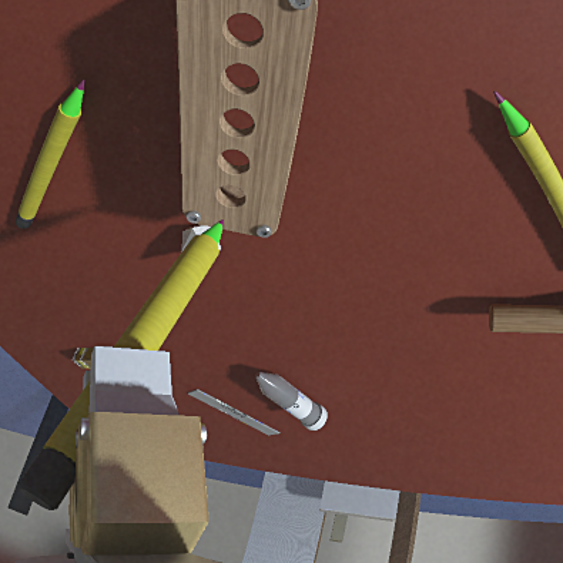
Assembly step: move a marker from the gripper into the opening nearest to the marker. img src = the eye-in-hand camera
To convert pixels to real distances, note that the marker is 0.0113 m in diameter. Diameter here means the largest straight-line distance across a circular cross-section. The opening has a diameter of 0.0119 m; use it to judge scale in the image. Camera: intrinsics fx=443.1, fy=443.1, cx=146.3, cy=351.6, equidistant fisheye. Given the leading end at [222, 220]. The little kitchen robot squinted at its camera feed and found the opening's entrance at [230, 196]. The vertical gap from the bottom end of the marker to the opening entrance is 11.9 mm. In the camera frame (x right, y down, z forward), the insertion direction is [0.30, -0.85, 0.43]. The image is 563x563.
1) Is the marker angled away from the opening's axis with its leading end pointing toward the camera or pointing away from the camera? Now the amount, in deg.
Away, 9 degrees

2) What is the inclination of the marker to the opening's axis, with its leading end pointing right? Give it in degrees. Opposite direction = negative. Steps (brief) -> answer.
Leading end at [222, 220]
50 mm back along its center line: [168, 300]
If it were straight, that would be at [192, 324]
The difference has a component of 28.6 px left
At about 3.07 px/mm, that's 28.6 / 3.07 = 9.3 mm
Its rear end leans asin(9.3 / 50) = 11° that way, so its leading end points right
So: 11

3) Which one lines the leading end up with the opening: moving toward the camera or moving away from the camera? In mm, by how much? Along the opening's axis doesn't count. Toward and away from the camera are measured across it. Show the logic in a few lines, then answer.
Leading end at [222, 220], opening at [230, 196]
Gap along the axis ≈ 11.9 mm
Pushed straight in, it lands at [228, 201]
Its miss has a component of 4.9 px away from the camera
Scale that way ≈ 1.75 px/mm
Offset = 4.9 / 1.75 = 2.8 mm
So: Toward, 2.8 mm
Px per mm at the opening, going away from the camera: 1.8
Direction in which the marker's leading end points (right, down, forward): [0.46, -0.71, 0.54]
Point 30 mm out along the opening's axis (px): [215, 249]
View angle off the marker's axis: 38 degrees
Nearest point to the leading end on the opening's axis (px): [225, 216]
